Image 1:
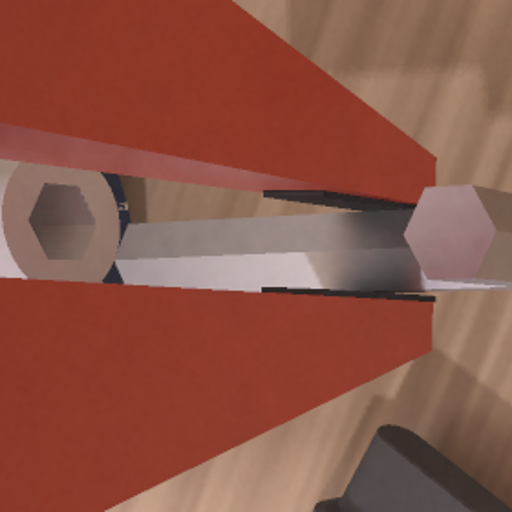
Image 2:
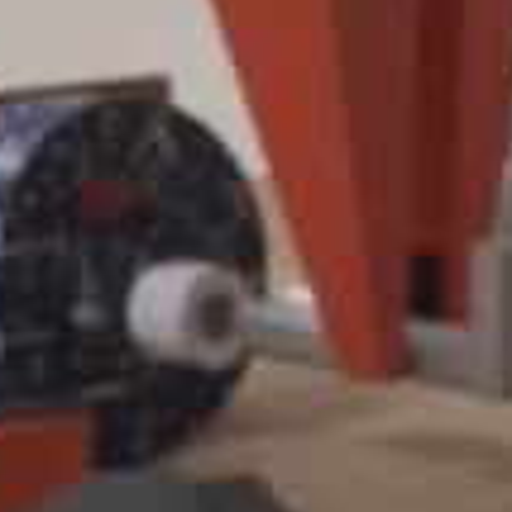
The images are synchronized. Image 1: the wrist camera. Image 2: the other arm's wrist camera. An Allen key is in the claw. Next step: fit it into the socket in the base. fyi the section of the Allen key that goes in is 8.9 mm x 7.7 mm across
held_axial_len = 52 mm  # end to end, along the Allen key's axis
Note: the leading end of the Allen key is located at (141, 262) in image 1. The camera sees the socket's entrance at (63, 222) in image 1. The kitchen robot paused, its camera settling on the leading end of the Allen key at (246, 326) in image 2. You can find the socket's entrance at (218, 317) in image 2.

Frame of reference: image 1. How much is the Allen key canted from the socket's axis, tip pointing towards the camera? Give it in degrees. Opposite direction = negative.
2.2
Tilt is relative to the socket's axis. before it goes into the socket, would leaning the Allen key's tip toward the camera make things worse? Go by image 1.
yes
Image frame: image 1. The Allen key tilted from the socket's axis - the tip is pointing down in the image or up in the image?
down
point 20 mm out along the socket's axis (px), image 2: (311, 327)
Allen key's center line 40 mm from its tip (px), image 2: (460, 358)
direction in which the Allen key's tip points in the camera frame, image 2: [-0.80, -0.14, 0.58]
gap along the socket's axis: 10.8 mm
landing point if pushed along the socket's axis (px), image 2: (197, 321)
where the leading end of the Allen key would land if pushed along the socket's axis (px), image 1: (64, 262)
